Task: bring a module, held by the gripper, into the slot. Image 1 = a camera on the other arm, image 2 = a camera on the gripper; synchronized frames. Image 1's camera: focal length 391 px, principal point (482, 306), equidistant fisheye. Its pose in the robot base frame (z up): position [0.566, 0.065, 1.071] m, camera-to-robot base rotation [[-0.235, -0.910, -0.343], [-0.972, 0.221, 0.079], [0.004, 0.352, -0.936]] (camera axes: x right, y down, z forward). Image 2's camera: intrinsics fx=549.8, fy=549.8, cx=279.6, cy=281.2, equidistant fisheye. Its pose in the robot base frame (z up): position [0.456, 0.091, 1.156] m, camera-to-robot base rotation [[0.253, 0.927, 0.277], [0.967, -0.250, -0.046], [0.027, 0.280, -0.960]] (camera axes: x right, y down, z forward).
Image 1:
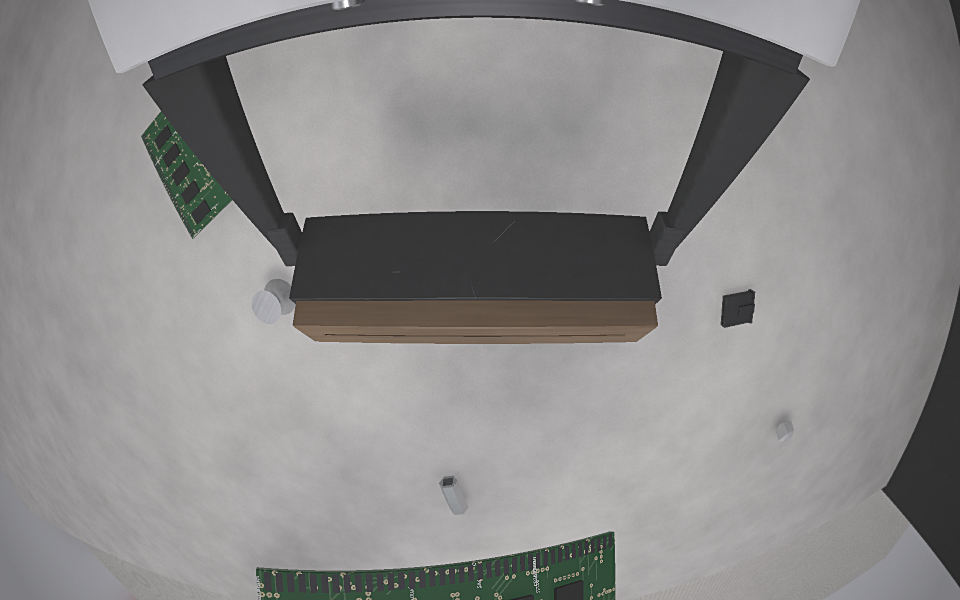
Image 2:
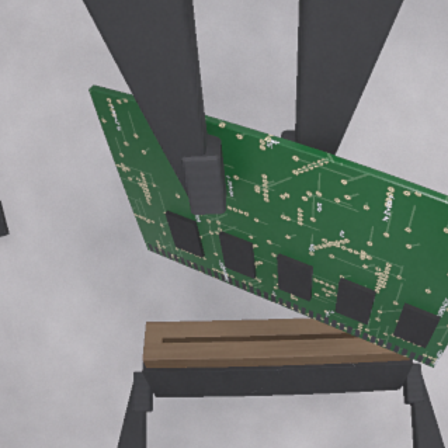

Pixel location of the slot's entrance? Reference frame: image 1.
(474, 336)
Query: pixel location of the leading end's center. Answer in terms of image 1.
(467, 562)
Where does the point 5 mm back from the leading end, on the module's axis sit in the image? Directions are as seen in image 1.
(468, 584)
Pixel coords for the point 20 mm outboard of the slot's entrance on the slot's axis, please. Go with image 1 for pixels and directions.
(473, 416)
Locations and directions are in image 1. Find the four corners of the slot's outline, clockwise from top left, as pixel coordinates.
(328, 334), (621, 334), (619, 336), (331, 336)
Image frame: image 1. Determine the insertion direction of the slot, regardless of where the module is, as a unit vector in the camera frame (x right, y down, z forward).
[0.00, -0.94, 0.34]
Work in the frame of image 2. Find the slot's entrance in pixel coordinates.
(277, 337)
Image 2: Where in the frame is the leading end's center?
(283, 303)
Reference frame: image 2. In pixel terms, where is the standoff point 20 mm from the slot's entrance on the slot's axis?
(277, 307)
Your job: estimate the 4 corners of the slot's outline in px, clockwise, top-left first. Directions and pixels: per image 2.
(166, 337), (387, 330), (388, 335), (166, 342)
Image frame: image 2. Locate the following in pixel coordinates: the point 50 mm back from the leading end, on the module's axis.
(277, 163)
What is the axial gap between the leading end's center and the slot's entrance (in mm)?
51 mm
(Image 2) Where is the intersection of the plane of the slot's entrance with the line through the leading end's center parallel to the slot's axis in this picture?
(281, 383)
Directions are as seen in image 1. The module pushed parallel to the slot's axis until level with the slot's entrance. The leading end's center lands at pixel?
(468, 315)
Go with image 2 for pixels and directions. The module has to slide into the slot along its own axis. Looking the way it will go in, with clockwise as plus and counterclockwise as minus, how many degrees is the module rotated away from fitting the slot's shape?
+28°
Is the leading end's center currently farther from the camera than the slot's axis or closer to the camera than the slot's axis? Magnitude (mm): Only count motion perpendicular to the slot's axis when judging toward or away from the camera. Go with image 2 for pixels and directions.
closer, 17 mm
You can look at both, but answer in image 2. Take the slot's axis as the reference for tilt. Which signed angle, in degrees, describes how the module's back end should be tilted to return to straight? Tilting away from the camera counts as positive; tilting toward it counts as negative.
+3°
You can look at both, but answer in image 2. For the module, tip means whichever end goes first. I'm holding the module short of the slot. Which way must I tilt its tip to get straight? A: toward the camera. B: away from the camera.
A
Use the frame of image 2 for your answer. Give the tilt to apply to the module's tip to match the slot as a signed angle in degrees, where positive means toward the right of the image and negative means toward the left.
-2°
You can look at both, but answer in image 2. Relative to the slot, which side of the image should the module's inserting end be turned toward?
Left
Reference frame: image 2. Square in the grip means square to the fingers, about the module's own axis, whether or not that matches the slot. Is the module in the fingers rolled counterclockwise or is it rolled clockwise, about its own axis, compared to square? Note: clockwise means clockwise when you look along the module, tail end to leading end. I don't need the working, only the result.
clockwise
